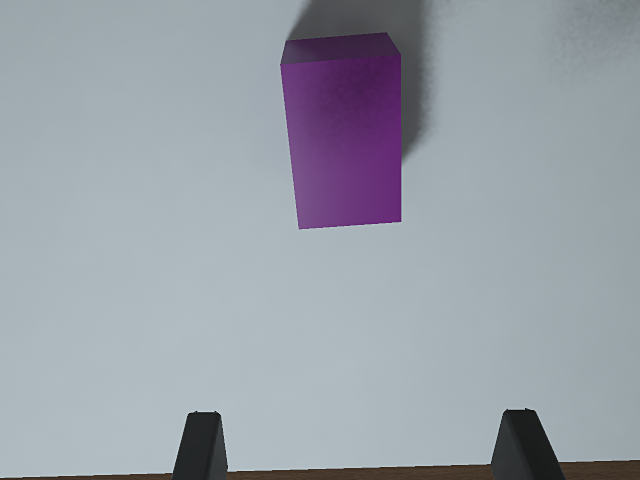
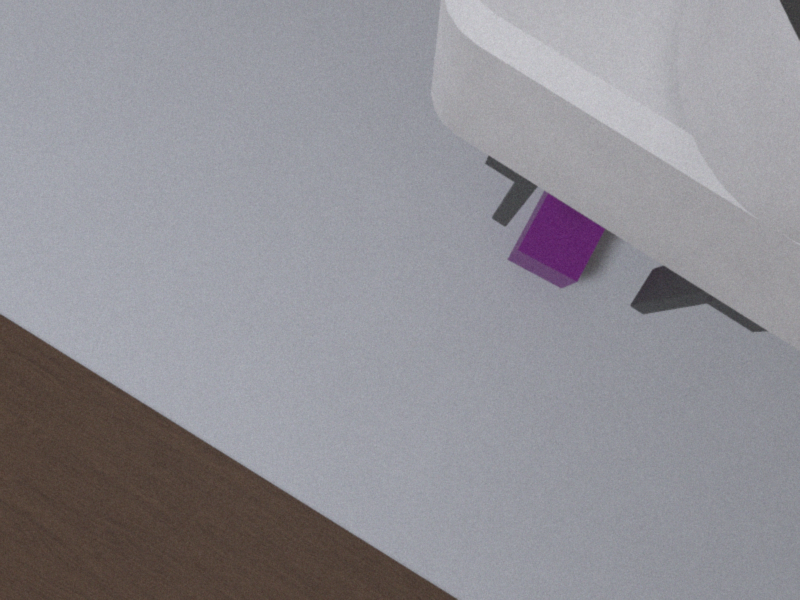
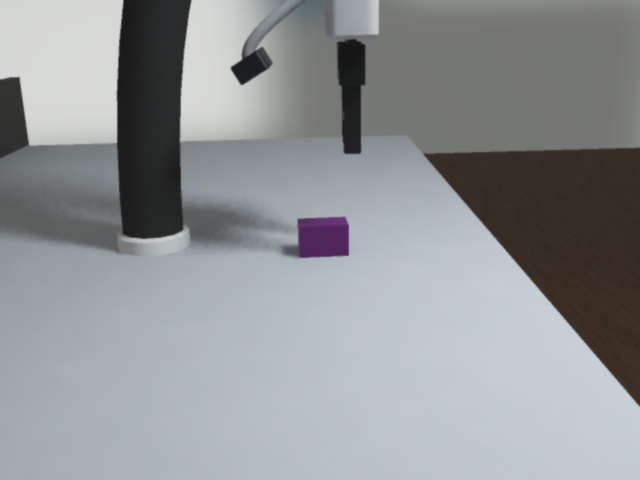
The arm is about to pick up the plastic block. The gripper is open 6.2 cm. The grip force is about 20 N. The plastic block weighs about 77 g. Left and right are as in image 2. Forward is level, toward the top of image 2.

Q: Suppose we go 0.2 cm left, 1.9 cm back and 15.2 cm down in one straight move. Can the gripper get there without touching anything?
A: No.
